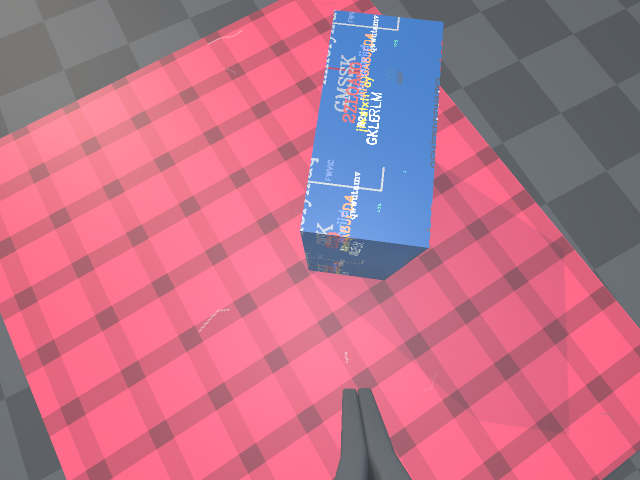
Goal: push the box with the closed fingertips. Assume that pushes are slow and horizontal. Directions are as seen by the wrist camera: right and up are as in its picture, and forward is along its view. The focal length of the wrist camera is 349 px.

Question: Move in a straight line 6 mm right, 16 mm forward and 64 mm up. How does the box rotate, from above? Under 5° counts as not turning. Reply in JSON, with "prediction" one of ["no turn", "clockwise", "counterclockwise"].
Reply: {"prediction": "no turn"}

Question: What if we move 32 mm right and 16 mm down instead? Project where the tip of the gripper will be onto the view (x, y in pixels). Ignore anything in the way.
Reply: (466, 468)

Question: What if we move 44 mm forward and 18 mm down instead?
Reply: (345, 402)

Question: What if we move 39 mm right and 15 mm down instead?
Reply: (493, 462)

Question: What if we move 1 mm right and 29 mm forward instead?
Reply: (351, 373)

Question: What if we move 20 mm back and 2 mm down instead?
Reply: (366, 462)
